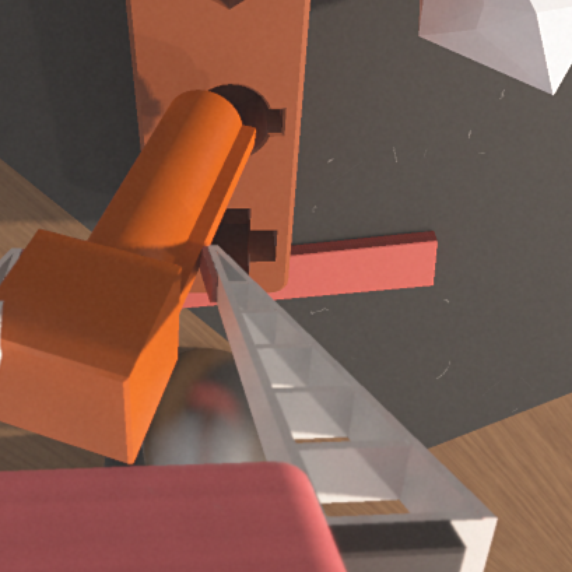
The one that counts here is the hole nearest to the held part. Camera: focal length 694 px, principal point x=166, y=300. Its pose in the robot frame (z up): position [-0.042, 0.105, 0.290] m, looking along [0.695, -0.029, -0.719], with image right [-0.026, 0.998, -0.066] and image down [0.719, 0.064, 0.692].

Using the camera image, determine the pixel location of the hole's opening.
x=229, y=123
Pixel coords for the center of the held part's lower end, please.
x=205, y=123
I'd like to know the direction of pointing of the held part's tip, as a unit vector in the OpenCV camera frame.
[0.33, -0.71, 0.62]
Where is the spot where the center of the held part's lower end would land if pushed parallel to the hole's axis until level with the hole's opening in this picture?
x=206, y=102
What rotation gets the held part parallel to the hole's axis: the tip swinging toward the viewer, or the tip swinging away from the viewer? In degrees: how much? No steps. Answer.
Away, 5 degrees
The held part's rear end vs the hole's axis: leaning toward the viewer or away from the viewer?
Away
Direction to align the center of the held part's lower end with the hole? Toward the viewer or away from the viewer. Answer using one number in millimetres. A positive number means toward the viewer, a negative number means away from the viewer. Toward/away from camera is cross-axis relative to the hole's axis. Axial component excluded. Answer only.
-8.2
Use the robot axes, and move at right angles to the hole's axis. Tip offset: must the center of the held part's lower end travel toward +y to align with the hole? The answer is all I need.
Yes
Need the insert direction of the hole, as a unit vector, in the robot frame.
[0.00, 0.00, -1.00]
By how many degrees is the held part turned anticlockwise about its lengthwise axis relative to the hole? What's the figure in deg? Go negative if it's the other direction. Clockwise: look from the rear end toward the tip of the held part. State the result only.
-5
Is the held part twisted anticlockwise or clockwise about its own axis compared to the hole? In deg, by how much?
Clockwise, 5 degrees
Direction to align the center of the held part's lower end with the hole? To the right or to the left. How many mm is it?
Right, 8.5 mm
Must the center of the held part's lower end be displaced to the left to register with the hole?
No
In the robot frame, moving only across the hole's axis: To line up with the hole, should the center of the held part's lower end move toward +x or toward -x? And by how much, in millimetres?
+x, 7.7 mm
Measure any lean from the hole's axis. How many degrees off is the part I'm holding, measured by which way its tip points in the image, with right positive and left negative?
16°
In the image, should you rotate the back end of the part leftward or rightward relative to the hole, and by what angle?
Rightward, 16°
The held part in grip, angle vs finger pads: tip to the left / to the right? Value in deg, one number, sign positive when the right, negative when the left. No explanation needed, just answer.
23
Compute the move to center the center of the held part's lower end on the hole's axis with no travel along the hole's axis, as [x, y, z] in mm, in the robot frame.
[7.7, 9.0, 0.0]
